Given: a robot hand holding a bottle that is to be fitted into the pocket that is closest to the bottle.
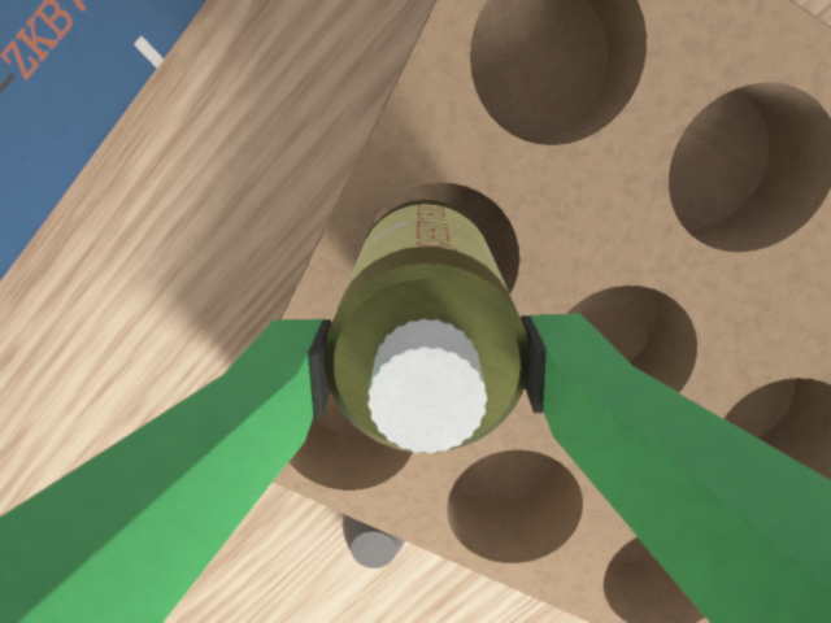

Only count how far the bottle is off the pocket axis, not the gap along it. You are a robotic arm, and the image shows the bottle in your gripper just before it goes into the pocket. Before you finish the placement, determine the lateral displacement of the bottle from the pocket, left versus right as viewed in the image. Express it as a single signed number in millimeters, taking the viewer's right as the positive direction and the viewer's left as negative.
-4.6 mm
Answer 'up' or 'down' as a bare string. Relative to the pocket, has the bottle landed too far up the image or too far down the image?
up
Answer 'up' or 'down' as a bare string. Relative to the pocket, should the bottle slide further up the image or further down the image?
down
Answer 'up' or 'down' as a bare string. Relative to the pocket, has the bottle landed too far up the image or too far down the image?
up
